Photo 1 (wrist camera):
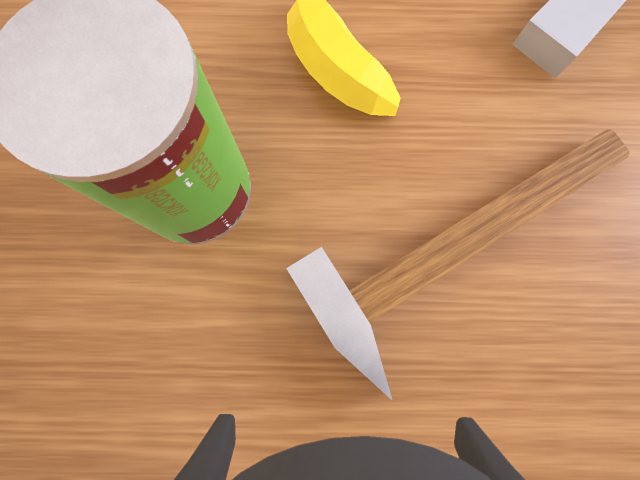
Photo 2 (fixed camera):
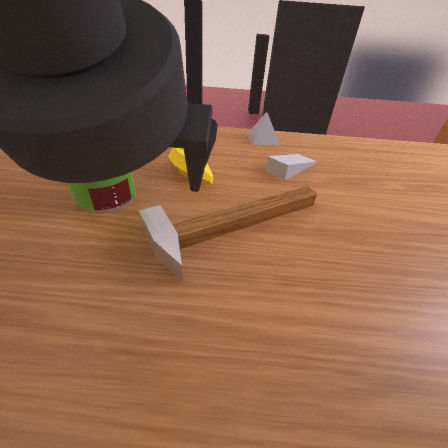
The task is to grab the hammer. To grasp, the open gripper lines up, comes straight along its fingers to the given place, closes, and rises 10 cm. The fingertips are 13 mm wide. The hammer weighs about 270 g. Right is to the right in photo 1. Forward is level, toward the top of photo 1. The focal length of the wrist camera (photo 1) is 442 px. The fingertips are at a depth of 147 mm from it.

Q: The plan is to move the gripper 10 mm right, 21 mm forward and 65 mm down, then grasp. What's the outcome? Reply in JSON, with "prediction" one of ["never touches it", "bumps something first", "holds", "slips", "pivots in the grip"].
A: {"prediction": "never touches it"}

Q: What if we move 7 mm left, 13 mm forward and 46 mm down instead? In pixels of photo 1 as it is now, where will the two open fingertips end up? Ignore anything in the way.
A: [239, 372] and [405, 375]

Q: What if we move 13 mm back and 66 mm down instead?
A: [260, 423] and [414, 425]

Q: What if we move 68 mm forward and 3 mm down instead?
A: [242, 229] and [442, 233]

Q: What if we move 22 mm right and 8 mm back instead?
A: [300, 455] and [522, 458]

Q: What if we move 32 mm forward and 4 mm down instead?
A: [240, 330] and [446, 333]

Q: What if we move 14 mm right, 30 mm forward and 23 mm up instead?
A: [272, 339] and [520, 343]
